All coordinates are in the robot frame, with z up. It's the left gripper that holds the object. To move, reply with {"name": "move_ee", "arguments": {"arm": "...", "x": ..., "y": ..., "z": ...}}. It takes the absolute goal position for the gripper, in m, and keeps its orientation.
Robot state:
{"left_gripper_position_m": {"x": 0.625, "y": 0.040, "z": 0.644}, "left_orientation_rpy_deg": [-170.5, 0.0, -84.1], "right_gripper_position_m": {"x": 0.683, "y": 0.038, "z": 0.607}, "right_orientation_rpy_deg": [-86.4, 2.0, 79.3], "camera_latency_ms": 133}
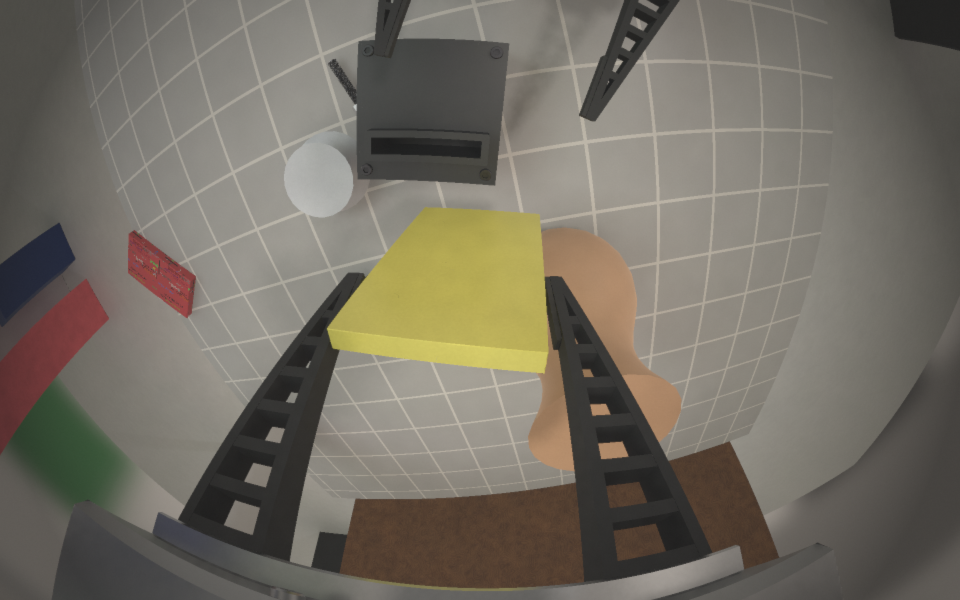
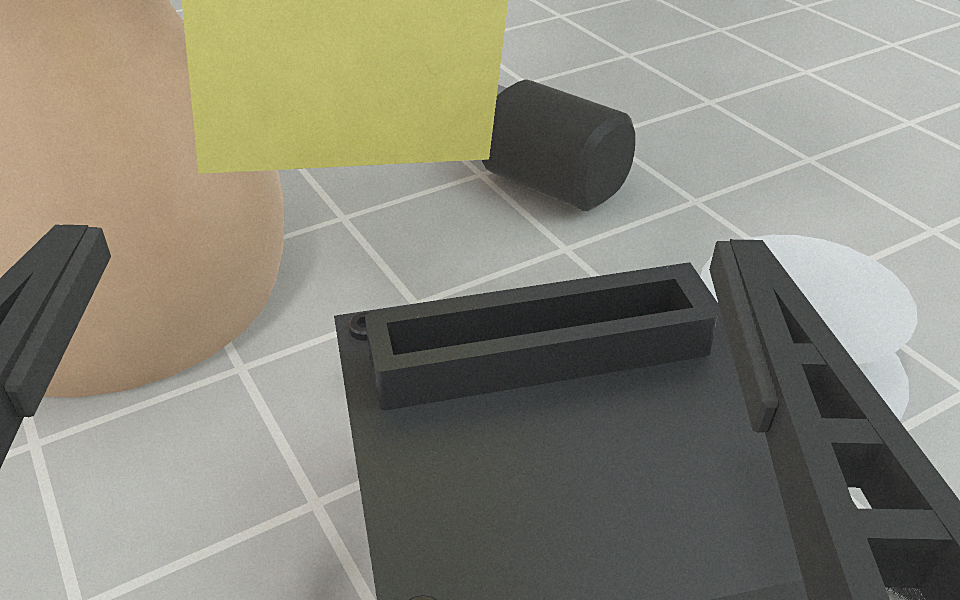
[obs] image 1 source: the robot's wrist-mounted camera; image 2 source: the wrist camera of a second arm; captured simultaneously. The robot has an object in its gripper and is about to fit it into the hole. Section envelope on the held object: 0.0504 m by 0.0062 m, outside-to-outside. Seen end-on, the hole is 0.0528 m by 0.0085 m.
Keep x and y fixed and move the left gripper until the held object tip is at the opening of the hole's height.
{"name": "move_ee", "arguments": {"arm": "left", "x": 0.625, "y": 0.040, "z": 0.624}}
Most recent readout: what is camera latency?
133 ms
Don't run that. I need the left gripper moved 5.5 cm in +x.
{"name": "move_ee", "arguments": {"arm": "left", "x": 0.680, "y": 0.040, "z": 0.644}}
